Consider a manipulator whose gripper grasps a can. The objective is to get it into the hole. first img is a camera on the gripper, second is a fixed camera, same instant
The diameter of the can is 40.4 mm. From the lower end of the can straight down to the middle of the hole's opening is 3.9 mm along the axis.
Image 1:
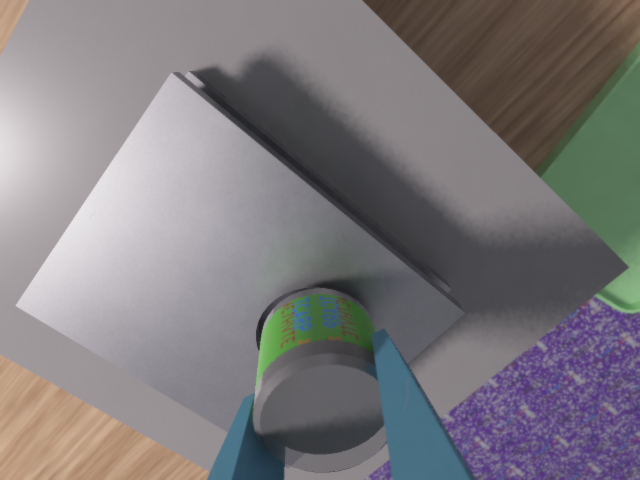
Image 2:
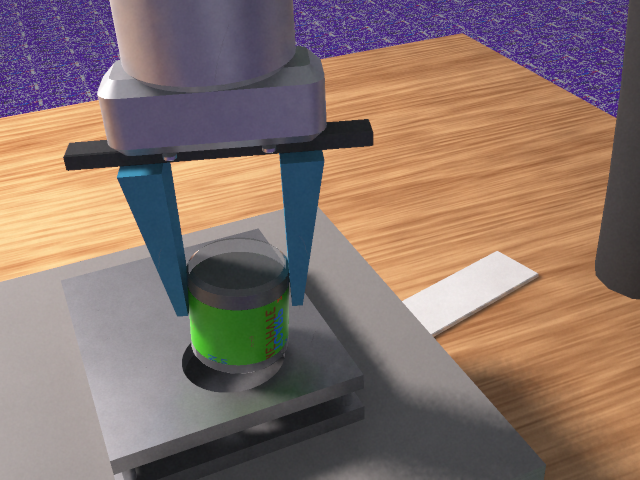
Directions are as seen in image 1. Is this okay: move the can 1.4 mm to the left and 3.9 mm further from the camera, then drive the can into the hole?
No. Swing the can's rear end 4° to the left and 3° further from the camera, pivoting on its leading end. Then make that move, and guide it straight in.
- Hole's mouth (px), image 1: (314, 338)
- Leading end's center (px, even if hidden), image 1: (318, 336)
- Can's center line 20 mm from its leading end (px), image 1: (322, 371)
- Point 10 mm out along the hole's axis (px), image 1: (313, 355)
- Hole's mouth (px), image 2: (233, 356)
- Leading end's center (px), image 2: (240, 344)
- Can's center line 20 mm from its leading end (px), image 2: (239, 306)
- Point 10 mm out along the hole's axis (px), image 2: (231, 337)
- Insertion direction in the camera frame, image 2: [0.04, 0.84, 0.54]
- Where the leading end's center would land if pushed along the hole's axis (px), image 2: (241, 351)
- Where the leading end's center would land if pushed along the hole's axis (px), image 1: (318, 330)

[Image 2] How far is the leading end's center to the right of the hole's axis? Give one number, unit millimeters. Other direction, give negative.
3.5

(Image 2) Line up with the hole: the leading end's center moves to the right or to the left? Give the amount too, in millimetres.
3.5 mm left
